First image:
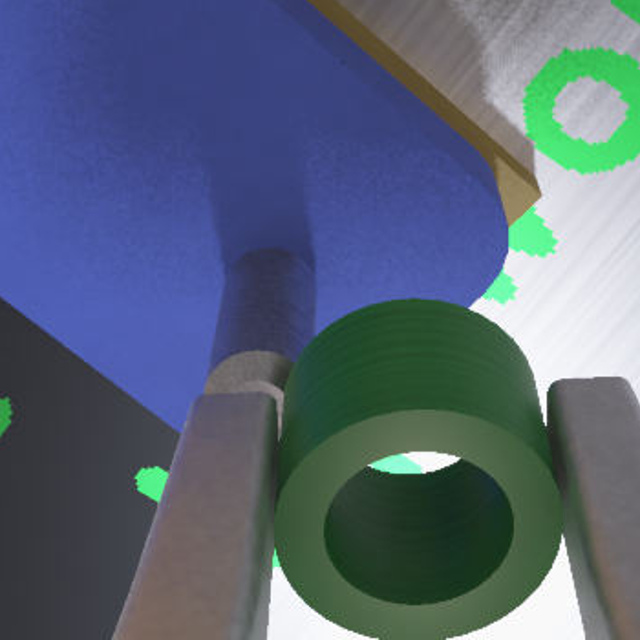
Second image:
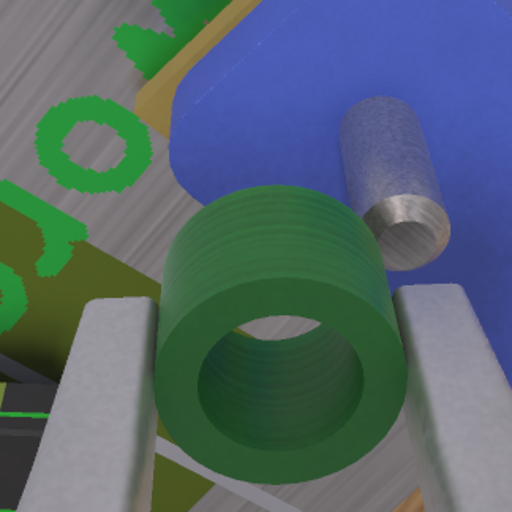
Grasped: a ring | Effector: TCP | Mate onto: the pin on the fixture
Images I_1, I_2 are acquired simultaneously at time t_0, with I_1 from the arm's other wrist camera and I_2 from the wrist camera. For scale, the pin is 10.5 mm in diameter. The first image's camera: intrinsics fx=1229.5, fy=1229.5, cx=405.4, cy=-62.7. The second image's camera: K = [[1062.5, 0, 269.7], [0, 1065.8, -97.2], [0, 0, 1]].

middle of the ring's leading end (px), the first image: (410, 405)
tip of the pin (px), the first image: (256, 410)
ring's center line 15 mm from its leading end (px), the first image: (419, 528)
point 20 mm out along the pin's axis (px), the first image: (237, 566)
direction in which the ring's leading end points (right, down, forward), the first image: [-0.04, -0.31, 0.95]
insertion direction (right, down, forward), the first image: [-0.04, -0.25, 0.97]
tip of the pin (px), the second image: (406, 245)
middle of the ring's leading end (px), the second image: (273, 280)
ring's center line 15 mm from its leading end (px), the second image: (280, 383)
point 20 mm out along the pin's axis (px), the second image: (441, 391)
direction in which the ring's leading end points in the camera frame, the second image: [-0.04, -0.31, 0.95]
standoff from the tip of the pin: 3 mm
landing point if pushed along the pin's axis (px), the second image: (272, 262)
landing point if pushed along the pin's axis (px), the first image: (409, 388)

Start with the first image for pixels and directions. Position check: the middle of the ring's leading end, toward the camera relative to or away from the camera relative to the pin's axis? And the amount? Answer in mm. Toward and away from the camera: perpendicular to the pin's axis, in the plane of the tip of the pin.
toward, 2 mm

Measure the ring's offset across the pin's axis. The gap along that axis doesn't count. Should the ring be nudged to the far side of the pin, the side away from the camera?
Yes

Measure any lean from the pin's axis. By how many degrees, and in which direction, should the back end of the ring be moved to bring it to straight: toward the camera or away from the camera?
3.6°, toward the camera

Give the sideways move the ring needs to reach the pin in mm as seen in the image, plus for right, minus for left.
-15 mm

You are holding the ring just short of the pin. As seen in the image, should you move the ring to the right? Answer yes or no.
No

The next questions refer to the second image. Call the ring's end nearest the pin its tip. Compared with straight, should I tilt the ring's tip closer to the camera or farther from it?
Closer to the camera.

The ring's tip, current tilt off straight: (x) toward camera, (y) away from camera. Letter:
y
